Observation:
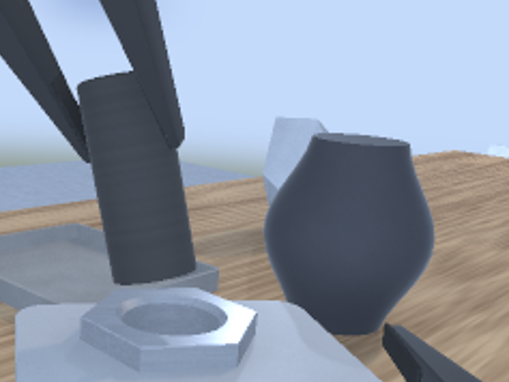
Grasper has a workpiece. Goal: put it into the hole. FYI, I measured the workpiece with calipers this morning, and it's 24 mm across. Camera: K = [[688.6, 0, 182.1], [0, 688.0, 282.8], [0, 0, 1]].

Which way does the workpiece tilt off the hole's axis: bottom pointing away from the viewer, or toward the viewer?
toward

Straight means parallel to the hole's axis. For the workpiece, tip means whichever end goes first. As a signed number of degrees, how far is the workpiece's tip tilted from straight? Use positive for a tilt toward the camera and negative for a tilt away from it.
+8°

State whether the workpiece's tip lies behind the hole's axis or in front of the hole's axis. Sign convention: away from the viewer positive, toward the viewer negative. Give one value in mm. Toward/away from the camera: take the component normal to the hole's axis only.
-1.9

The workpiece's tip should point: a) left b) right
a

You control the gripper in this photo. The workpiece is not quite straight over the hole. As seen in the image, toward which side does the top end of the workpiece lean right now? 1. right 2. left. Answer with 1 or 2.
2

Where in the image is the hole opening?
[171, 313]

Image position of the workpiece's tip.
[155, 274]

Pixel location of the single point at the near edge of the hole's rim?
[171, 332]

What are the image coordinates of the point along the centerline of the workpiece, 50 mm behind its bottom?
[122, 94]

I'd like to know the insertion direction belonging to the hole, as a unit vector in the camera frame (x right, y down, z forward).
[-0.07, 0.95, 0.32]

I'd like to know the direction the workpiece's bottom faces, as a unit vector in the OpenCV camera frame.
[0.17, 0.97, 0.18]

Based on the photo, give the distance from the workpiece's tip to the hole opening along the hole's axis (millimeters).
12.3 mm

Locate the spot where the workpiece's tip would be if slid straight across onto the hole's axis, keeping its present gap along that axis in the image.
[174, 273]

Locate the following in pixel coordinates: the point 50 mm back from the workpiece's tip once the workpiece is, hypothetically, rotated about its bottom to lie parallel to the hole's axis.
[165, 91]

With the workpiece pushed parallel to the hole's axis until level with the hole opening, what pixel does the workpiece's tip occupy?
[152, 315]

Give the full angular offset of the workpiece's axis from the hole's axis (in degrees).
15°
